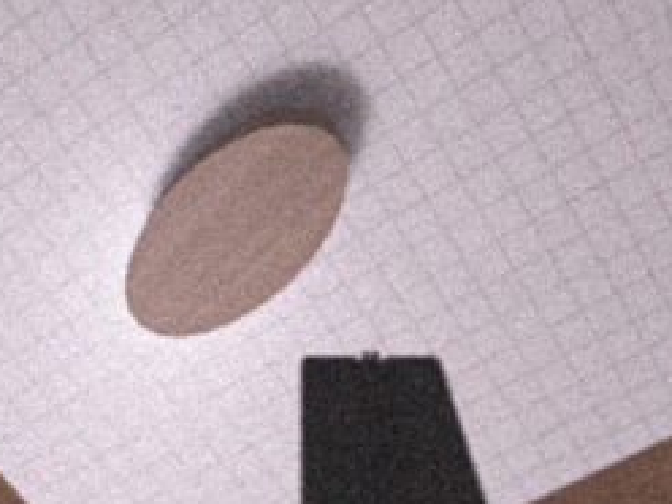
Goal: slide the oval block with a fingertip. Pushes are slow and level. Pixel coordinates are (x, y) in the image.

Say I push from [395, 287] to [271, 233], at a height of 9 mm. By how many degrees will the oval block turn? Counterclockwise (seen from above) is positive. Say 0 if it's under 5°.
0
